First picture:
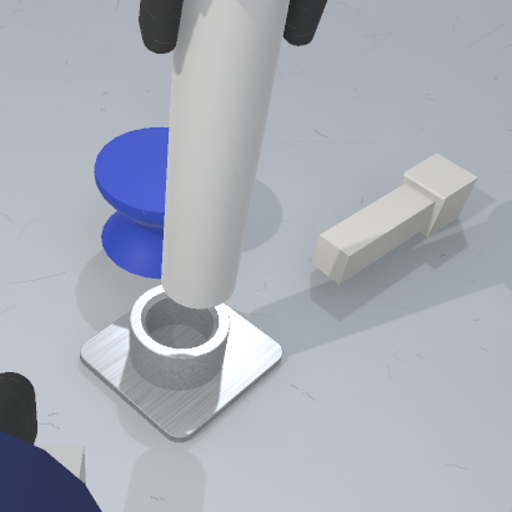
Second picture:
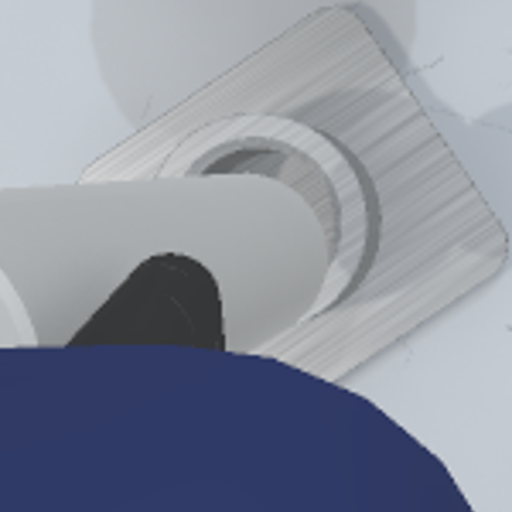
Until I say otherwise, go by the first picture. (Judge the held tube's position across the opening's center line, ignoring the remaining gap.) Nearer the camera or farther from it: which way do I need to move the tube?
Farther from it.
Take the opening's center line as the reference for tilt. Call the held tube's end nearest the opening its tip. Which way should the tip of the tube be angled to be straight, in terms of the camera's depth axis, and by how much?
Toward the camera, 3°
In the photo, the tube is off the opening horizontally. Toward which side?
The right side
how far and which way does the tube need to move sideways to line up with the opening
5.5 mm left
